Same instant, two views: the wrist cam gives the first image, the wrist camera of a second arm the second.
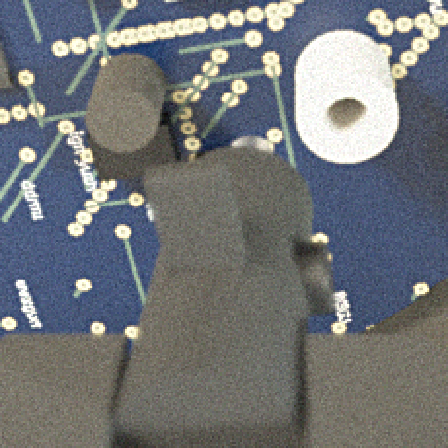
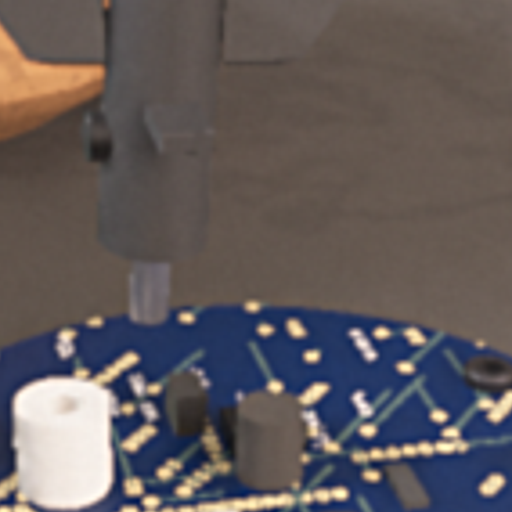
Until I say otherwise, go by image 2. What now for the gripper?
Tilt the grasped item's rear end 2 deg left and 2 deg away from the camera, pivoting on its leading end. Shift the grasped item 9 mm left and 3 mm away from the camera. Then push it straight in.

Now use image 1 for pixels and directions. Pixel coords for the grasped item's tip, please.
(251, 155)

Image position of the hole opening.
(347, 118)

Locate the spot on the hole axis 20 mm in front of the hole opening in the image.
(359, 228)

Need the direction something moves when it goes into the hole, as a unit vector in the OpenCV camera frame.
[0.01, -0.46, 0.89]

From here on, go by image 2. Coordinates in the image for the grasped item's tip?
(148, 315)

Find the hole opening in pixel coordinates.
(62, 402)

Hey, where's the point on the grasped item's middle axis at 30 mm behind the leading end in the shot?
(162, 49)

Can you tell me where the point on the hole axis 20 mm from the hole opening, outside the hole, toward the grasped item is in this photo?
(58, 237)

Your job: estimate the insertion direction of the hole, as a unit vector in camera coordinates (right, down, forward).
[-0.02, 0.91, 0.42]

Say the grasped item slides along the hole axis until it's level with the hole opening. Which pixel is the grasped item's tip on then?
(147, 413)

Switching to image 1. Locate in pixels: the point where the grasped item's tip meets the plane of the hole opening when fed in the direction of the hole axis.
(254, 95)
